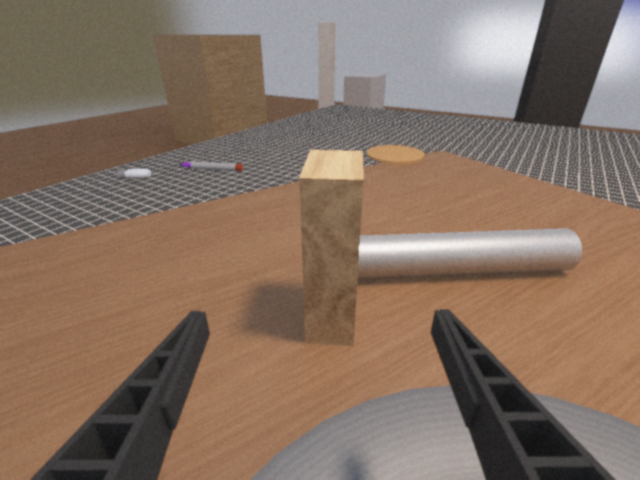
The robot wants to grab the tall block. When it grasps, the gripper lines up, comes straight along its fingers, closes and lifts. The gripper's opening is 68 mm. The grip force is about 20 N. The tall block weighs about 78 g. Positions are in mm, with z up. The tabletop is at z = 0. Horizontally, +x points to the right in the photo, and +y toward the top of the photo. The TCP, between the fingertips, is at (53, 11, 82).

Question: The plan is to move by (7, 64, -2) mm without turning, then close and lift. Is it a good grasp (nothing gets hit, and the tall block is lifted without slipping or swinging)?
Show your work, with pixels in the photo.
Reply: Open fingertips: (260, 228) and (407, 227)
Their height above the table: 81 mm
Way in: clear.
Between the pads: nothing. They close 3 mm short of it.
Answer: No

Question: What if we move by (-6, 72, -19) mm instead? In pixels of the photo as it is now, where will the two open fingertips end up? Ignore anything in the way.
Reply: (242, 249) and (376, 249)

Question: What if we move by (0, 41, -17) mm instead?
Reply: (240, 284) and (399, 283)
